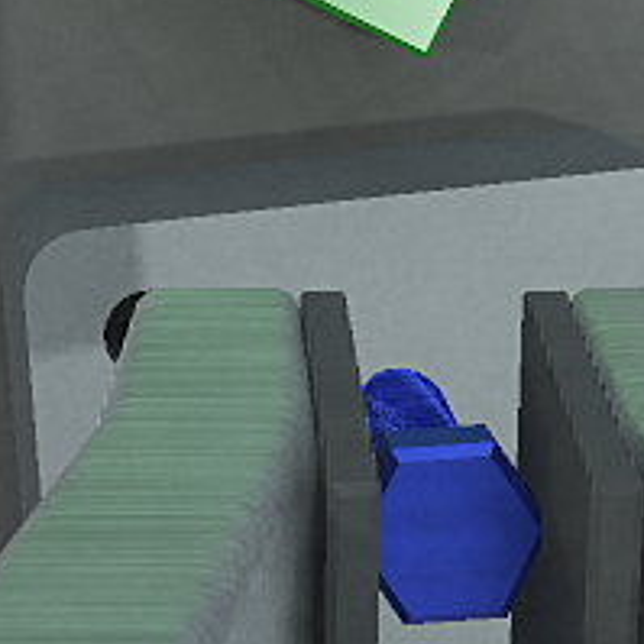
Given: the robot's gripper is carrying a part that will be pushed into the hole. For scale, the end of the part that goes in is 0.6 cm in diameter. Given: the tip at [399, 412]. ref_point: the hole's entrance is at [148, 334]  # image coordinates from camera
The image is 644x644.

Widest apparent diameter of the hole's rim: 89 px
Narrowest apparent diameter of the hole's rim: 85 px
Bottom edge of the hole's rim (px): [148, 377]
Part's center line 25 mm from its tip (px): [441, 515]
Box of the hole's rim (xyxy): [104, 290, 191, 377]
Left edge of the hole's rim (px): [104, 335]
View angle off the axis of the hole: 17°
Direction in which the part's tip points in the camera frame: [0.01, -0.08, 1.00]
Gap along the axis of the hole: 39.2 mm
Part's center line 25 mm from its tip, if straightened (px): [515, 539]
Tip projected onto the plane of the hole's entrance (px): [271, 274]
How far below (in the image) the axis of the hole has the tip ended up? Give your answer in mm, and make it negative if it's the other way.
-4.3
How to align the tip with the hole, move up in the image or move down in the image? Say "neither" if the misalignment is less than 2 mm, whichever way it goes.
Down
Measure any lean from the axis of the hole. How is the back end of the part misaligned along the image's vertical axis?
Tilted up
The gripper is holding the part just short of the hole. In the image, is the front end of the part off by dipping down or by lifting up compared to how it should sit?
down
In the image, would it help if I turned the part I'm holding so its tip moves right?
No
